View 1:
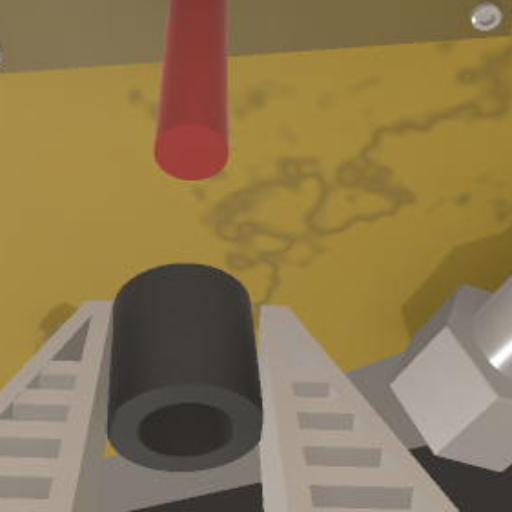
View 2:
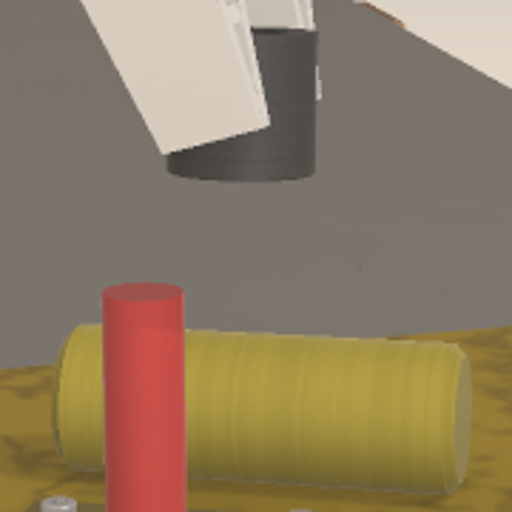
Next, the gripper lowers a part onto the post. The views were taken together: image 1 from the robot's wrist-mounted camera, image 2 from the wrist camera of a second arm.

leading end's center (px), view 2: [240, 172]
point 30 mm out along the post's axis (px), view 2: [139, 62]
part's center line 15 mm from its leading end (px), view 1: [185, 407]
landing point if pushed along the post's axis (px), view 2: [241, 299]

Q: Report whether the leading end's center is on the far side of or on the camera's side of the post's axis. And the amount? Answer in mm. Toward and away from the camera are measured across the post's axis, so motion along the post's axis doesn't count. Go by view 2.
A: camera's side, 4.9 mm

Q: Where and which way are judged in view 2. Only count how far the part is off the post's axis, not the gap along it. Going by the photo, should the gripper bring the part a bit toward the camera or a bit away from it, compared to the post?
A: A bit away from the camera, 4.9 mm.
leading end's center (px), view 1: [182, 307]
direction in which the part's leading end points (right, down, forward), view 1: [-0.04, -0.59, 0.81]

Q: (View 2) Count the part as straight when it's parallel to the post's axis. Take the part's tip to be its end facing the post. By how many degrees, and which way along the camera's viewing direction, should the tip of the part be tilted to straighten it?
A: 3.5° away from the camera
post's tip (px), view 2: [142, 291]
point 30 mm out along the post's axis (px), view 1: [183, 327]
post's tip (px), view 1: [191, 153]
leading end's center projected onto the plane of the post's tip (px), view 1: [186, 220]
